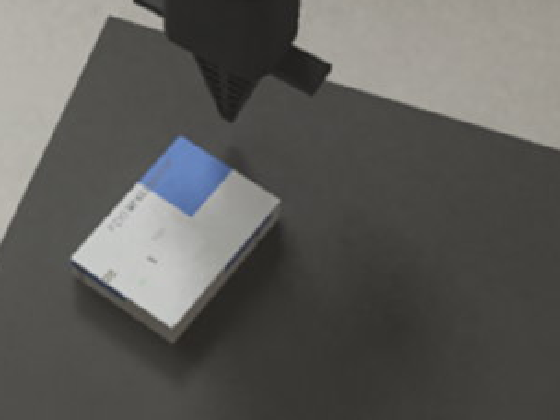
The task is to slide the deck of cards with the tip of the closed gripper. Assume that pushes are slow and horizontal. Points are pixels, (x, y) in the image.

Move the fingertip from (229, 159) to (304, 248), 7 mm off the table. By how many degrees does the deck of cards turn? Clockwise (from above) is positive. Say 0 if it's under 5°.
12
